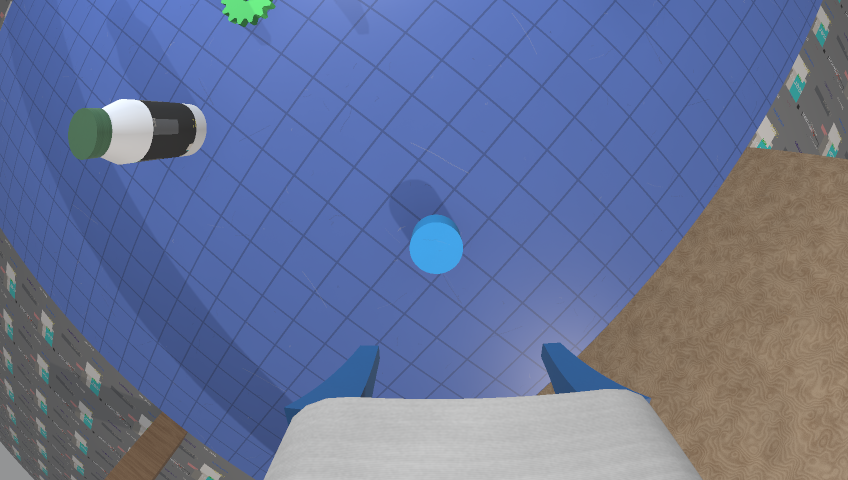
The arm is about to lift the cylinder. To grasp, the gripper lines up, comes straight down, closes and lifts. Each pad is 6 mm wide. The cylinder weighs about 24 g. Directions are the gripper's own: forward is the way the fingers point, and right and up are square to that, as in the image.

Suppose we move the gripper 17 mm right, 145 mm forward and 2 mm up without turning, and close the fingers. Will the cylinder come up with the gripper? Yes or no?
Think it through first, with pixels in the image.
Open fingertips: (430, 243) and (513, 243)
Their height above the table: 8 mm
Way in: a finger hits the cylinder at (422, 255).
Answer: No

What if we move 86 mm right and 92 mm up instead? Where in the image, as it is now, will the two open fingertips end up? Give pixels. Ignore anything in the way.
(628, 97) and (749, 118)

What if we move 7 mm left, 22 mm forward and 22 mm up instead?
(365, 276) and (515, 275)

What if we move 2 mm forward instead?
(379, 349) and (540, 347)

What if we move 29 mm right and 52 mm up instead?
(461, 210) and (630, 212)
